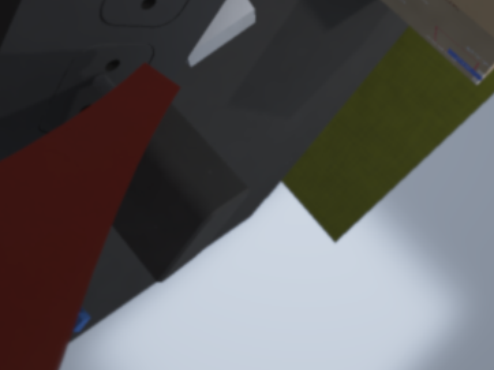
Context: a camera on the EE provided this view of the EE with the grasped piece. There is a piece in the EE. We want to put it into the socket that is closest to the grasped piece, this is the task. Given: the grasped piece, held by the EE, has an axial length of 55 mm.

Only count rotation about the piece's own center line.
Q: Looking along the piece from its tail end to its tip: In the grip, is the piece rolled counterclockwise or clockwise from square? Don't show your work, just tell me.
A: Counterclockwise

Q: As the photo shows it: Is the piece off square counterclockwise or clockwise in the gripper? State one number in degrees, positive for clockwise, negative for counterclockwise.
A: -12.0

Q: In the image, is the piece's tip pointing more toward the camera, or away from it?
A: Away

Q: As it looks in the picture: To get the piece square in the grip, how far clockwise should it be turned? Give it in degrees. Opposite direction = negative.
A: 12.0

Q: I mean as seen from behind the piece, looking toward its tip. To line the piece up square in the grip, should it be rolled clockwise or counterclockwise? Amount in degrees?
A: Clockwise, 12.0°
